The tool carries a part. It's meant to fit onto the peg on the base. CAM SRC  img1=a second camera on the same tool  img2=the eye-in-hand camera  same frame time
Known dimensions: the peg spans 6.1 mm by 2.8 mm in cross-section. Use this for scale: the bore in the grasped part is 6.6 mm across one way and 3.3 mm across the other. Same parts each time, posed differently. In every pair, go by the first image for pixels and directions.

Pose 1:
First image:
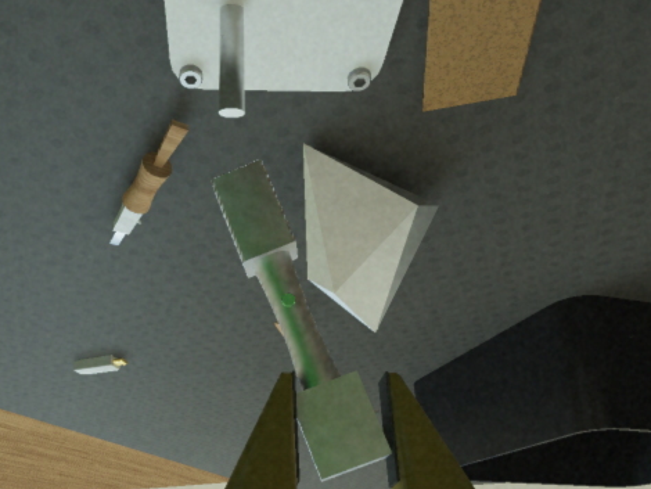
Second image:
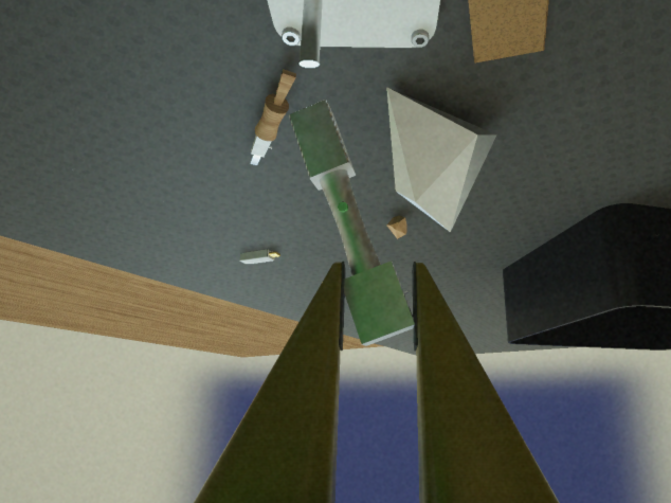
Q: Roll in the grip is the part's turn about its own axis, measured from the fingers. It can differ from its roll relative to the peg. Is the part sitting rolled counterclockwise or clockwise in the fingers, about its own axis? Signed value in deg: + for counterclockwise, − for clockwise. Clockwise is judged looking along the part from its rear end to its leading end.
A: 10
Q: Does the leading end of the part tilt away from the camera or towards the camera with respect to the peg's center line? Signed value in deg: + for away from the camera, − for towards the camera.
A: -2
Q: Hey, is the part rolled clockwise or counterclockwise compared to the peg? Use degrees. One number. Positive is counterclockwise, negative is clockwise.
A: 10
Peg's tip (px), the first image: (231, 112)

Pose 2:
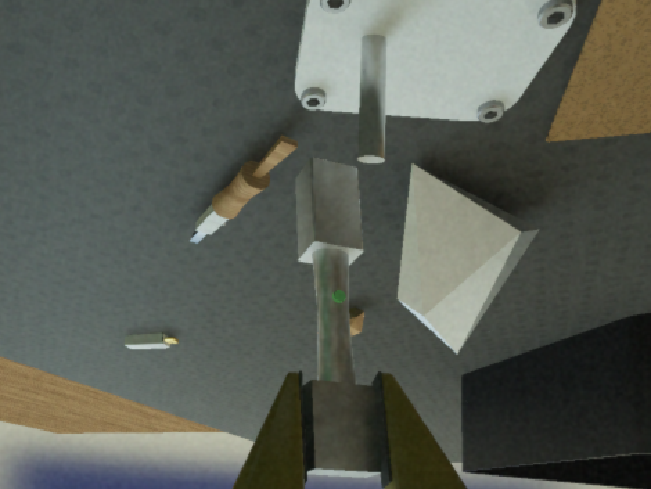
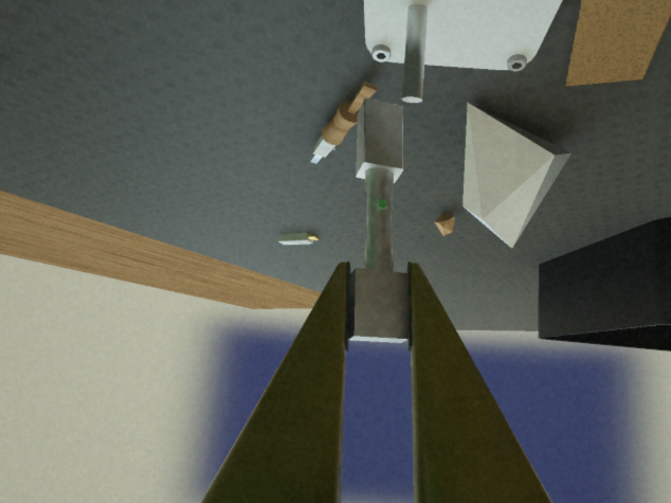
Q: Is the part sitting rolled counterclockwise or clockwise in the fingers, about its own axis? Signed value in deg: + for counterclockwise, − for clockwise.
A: -17
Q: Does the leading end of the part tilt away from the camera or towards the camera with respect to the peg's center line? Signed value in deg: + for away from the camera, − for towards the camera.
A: 4
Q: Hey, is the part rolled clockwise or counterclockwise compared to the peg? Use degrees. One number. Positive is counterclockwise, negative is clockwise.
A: -17
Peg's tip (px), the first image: (371, 159)

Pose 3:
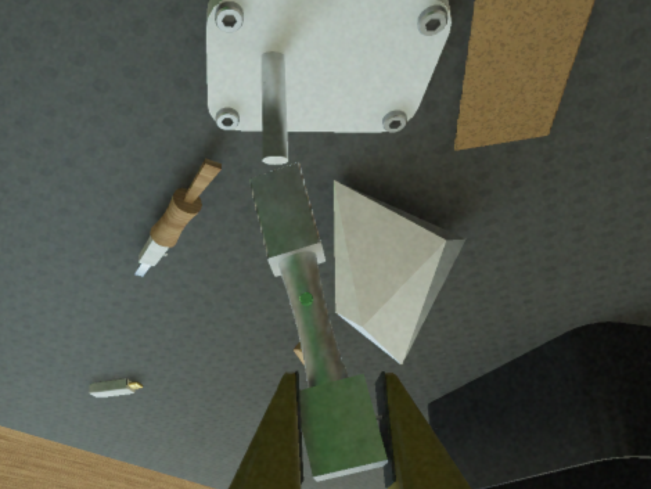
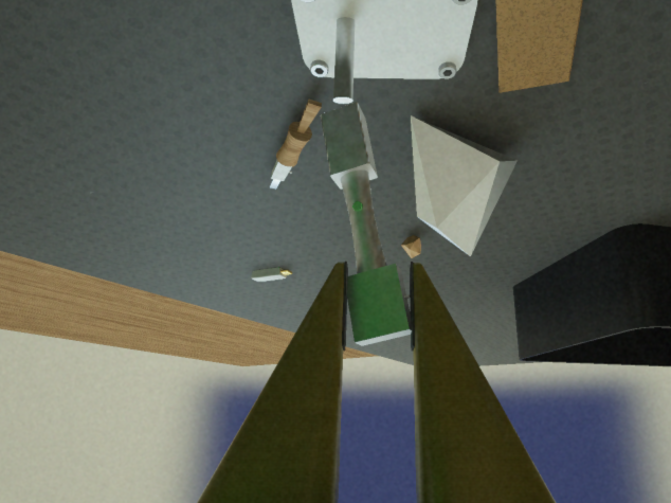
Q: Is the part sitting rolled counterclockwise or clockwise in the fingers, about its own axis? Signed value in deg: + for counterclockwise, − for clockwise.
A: 16
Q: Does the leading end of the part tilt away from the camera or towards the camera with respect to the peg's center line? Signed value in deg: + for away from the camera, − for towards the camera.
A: 0
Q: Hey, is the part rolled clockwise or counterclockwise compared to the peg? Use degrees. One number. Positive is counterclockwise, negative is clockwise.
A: 16
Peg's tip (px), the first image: (275, 160)

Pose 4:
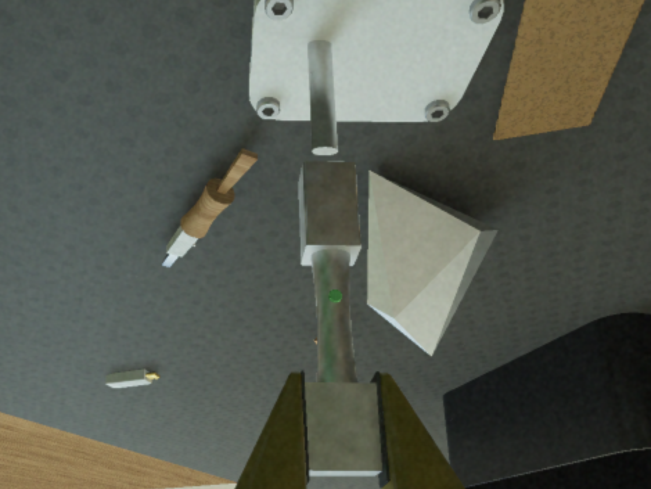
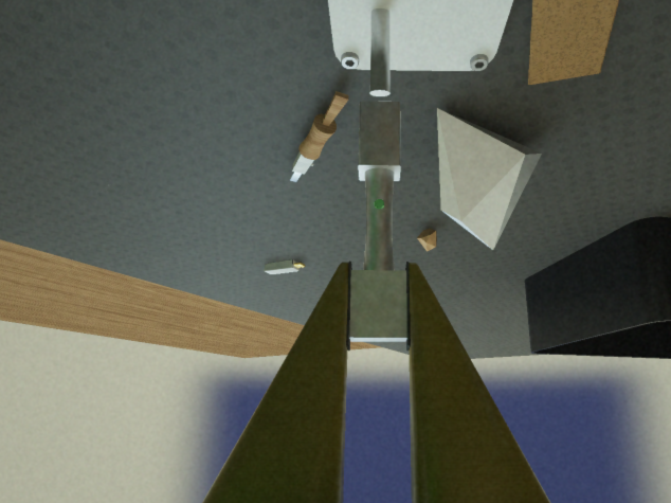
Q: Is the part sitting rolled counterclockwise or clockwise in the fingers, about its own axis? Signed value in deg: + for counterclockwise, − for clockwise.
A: 0
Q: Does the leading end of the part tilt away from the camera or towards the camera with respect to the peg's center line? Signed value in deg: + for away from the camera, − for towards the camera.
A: 0
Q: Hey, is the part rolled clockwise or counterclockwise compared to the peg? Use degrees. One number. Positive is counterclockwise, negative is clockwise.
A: 0
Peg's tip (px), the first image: (324, 151)

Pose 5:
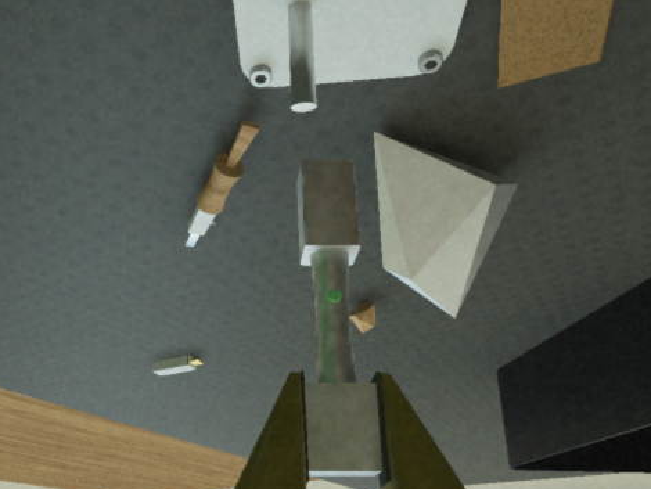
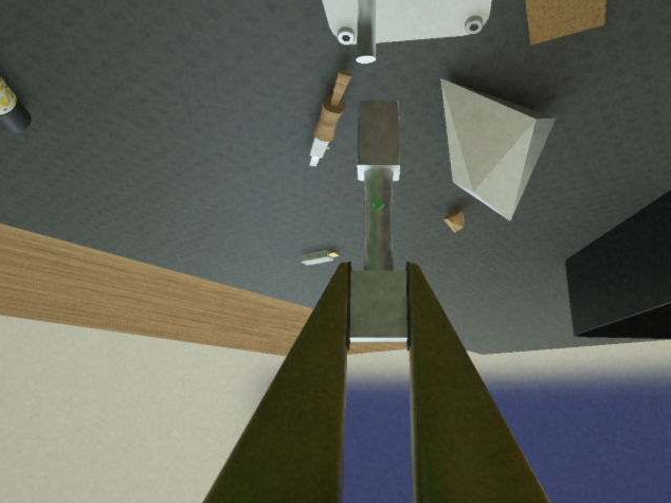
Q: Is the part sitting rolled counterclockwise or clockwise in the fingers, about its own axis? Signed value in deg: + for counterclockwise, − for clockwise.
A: 0
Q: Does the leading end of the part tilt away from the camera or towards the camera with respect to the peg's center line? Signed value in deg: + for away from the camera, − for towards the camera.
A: 0
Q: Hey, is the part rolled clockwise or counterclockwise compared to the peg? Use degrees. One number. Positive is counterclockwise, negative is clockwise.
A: -7
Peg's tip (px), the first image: (303, 107)
